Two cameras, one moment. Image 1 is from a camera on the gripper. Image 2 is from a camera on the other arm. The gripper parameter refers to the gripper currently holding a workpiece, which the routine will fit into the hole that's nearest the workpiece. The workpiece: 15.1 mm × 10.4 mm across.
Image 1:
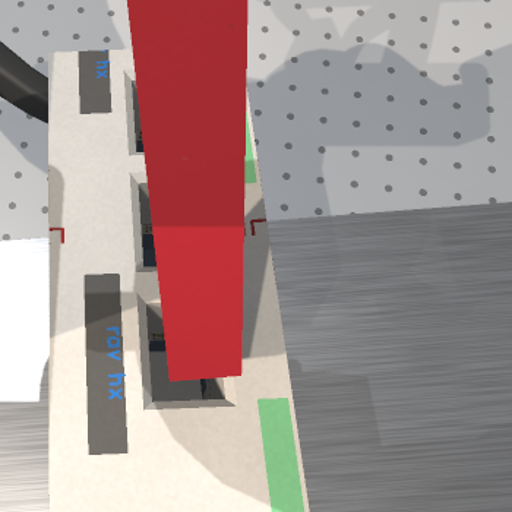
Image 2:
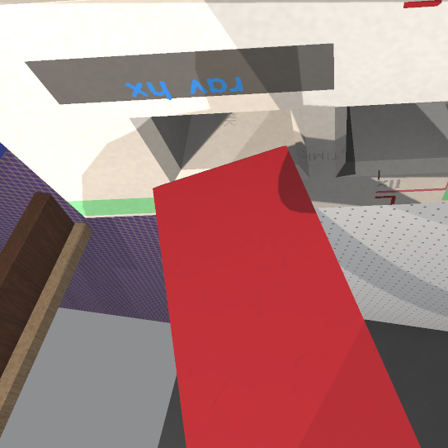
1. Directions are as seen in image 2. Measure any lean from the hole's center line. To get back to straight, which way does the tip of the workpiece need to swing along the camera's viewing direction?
Toward the camera
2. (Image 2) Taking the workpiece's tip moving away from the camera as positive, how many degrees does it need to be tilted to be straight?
-11°
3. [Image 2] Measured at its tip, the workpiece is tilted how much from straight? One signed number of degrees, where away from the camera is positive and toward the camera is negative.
+11°
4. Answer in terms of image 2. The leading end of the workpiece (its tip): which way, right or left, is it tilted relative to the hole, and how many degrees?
Left, 17°
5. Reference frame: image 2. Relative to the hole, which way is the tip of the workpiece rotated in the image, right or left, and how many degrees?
Left, 17 degrees
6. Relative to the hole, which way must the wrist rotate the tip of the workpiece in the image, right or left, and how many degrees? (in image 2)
Right, 17 degrees
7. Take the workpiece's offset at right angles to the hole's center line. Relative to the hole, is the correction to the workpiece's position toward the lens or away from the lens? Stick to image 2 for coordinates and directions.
Toward the lens
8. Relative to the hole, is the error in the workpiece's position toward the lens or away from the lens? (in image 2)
Away from the lens
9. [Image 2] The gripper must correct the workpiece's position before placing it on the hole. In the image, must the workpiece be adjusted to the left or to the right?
To the left
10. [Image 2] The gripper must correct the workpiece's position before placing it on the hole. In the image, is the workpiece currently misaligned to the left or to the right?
To the right
